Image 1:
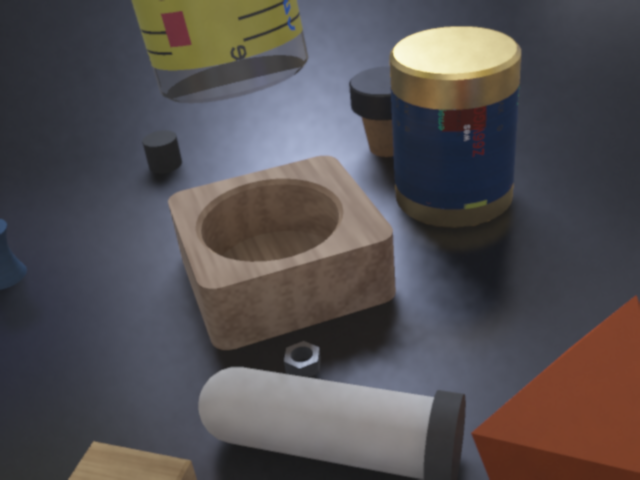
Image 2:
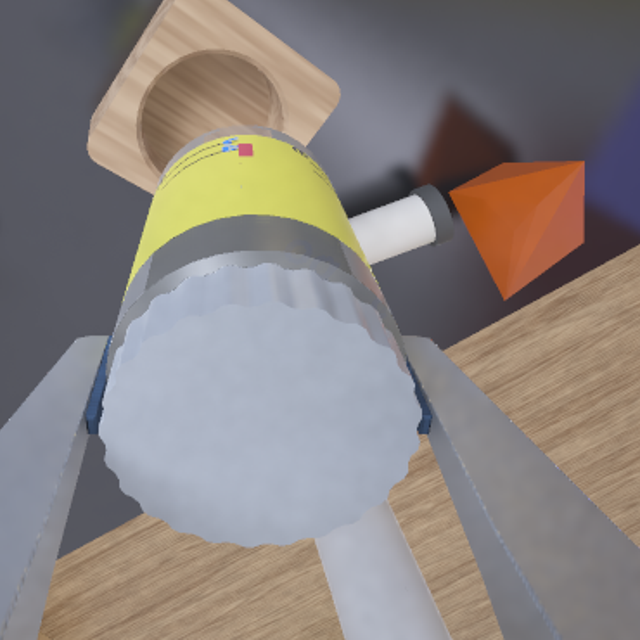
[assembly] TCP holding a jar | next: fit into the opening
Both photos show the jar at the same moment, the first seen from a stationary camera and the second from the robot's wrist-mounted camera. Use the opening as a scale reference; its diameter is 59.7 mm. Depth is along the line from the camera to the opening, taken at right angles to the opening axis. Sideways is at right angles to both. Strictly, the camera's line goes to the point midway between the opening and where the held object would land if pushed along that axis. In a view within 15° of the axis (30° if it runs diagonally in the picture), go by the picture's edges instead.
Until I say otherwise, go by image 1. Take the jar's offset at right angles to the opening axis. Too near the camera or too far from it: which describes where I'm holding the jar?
Too near the camera.
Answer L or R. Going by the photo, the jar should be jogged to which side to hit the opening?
R
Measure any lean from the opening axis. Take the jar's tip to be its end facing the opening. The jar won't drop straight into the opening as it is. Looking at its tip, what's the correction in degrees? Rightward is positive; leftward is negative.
-5°
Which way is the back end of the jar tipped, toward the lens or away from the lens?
Away from the lens
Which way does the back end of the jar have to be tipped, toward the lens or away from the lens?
Toward the lens
